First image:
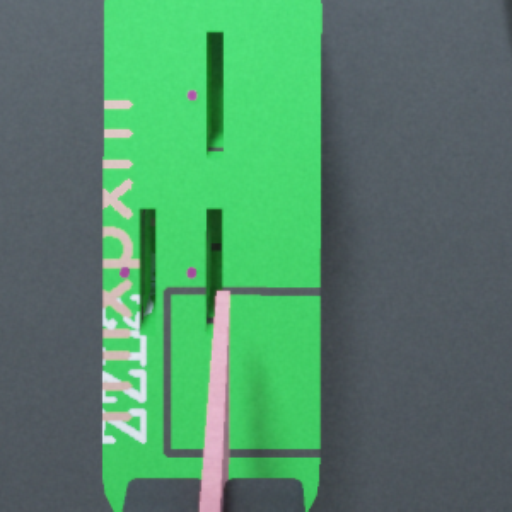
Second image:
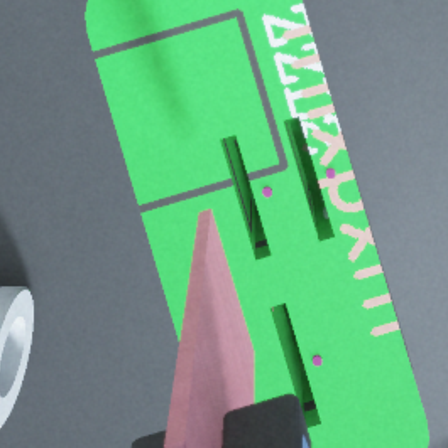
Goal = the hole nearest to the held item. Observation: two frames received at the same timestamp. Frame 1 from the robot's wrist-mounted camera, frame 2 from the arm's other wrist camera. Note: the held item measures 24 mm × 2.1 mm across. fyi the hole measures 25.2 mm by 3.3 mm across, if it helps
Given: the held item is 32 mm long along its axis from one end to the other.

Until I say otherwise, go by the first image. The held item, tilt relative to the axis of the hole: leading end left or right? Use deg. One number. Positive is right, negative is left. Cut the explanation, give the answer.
0.0
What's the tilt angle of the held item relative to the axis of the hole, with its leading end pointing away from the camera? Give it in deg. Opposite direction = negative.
0.0
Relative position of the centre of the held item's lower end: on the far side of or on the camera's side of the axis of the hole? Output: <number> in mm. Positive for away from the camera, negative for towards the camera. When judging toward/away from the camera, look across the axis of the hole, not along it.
1
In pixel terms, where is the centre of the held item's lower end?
(223, 364)
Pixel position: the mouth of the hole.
(214, 272)
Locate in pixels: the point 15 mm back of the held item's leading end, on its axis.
(217, 469)
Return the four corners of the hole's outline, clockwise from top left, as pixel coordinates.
(206, 208), (223, 208), (222, 335), (205, 335)
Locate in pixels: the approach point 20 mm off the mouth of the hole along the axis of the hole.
(206, 364)
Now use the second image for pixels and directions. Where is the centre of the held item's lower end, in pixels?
(226, 280)
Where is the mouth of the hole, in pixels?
(245, 197)
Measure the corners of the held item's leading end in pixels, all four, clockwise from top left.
(198, 211), (211, 207), (254, 349), (241, 353)
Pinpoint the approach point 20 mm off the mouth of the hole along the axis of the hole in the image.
(243, 285)
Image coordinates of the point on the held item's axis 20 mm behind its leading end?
(217, 422)
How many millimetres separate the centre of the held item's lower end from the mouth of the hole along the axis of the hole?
19 mm
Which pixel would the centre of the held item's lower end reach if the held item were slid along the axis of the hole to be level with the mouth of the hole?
(231, 197)
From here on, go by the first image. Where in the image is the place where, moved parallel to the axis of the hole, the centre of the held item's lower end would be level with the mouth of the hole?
(227, 276)
